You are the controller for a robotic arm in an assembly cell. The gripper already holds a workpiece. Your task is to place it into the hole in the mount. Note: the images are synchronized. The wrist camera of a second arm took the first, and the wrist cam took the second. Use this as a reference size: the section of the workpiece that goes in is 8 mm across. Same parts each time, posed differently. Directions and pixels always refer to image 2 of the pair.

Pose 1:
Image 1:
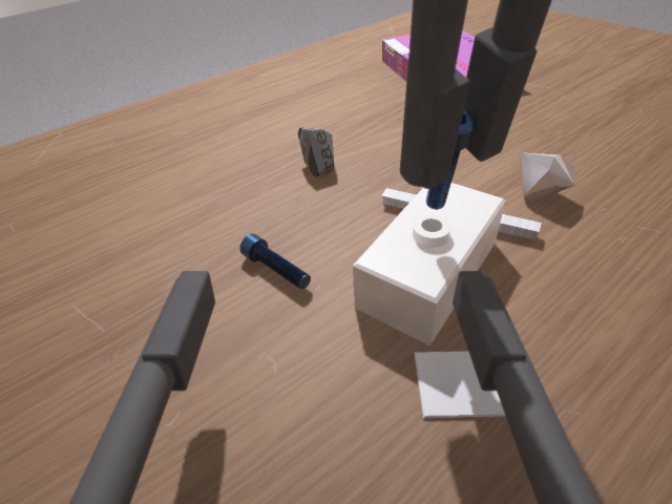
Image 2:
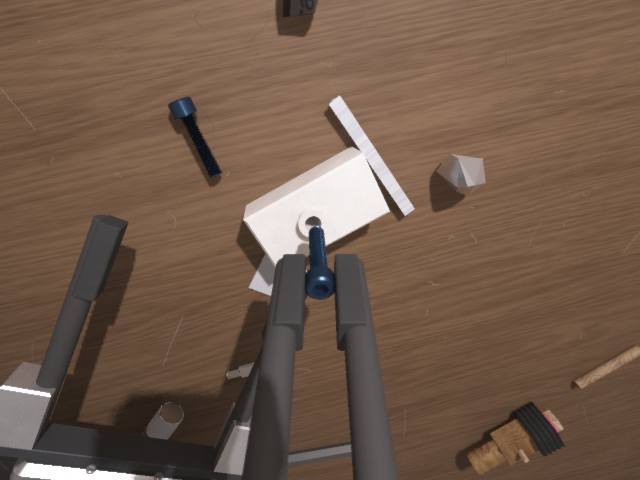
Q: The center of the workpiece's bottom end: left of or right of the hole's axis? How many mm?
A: 0 mm

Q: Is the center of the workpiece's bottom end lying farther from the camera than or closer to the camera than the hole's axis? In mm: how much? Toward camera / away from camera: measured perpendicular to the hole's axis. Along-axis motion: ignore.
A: 0 mm
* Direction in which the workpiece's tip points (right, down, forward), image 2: [-0.05, -0.58, 0.82]

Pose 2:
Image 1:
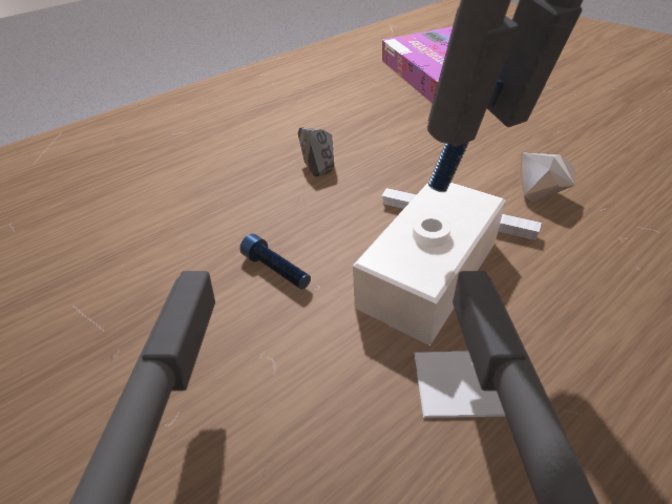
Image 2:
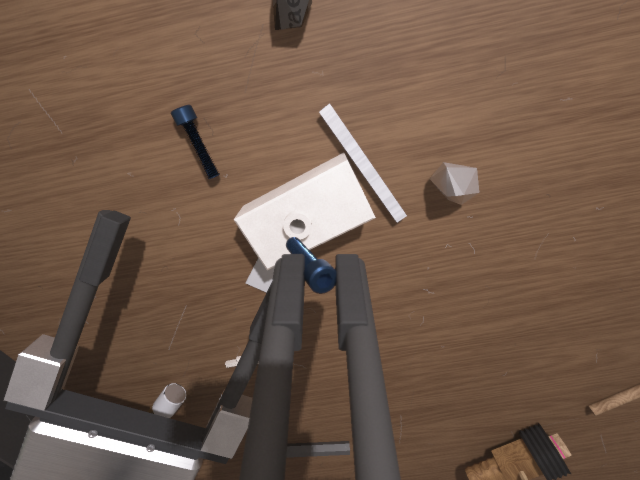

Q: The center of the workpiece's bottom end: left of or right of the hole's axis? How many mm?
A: 1 mm left

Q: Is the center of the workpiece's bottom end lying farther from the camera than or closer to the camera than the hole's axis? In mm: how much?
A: 2 mm farther
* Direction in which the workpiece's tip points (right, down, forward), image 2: [-0.37, -0.35, 0.86]

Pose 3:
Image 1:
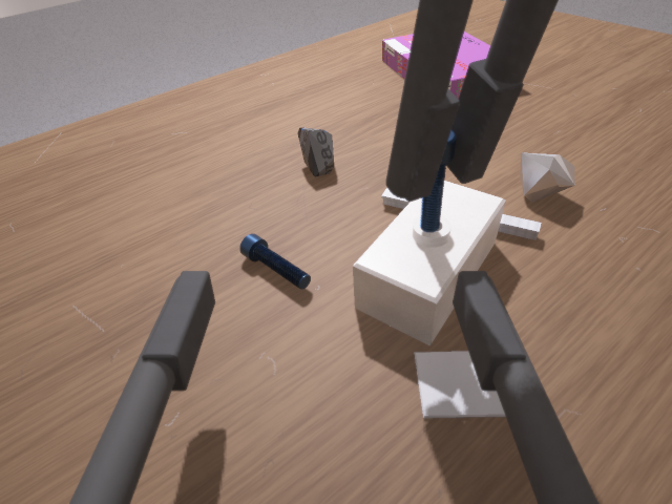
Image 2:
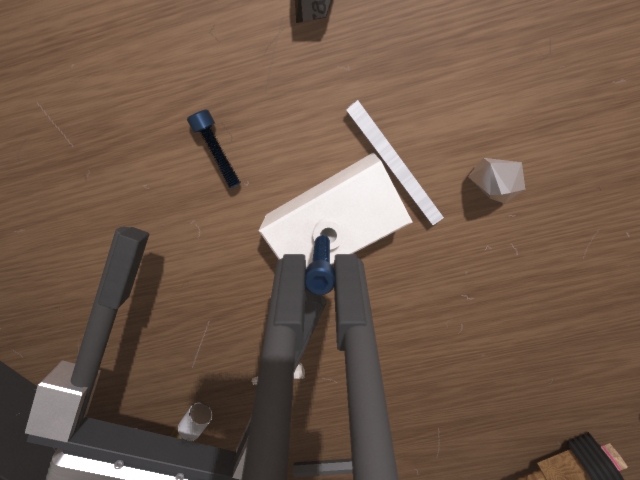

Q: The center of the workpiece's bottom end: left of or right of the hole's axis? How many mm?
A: 3 mm left

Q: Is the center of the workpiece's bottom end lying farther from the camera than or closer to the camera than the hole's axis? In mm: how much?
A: 2 mm farther
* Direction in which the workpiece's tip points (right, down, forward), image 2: [0.03, -0.39, 0.92]

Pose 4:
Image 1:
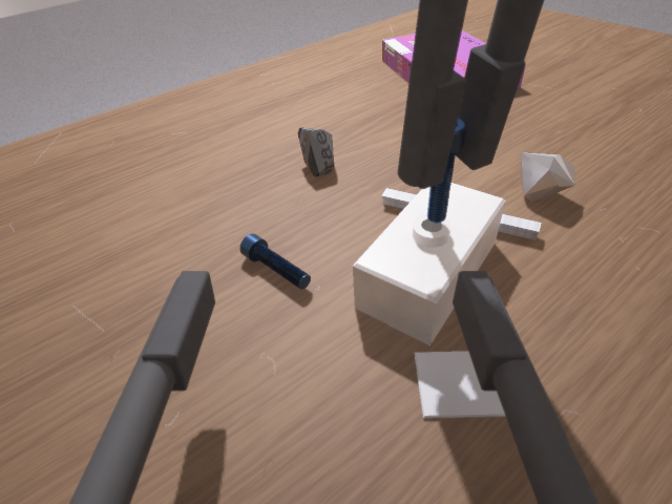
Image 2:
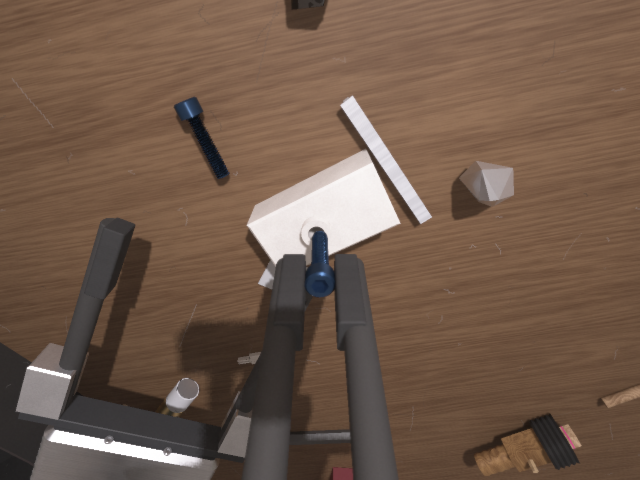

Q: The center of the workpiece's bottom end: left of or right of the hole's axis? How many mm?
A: 2 mm right

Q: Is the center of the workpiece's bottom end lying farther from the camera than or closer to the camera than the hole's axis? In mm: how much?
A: 0 mm
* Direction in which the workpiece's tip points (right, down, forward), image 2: [0.00, -0.48, 0.88]

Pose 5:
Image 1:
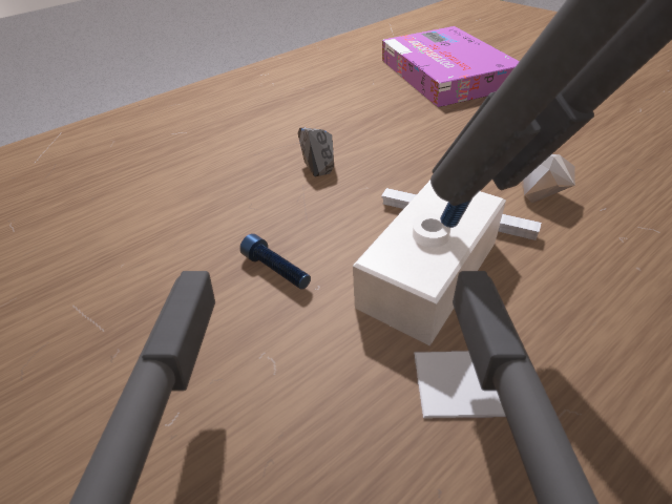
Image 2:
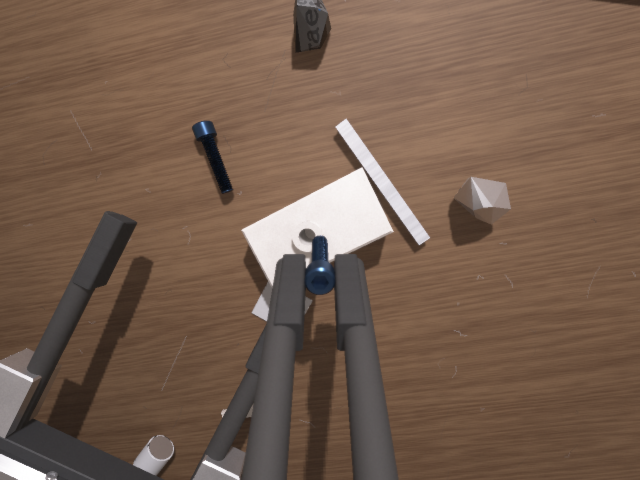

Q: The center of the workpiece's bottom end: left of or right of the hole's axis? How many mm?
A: 7 mm right

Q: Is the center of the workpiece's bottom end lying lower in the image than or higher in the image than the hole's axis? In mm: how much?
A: 2 mm lower
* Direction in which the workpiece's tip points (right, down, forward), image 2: [0.00, -0.38, 0.92]
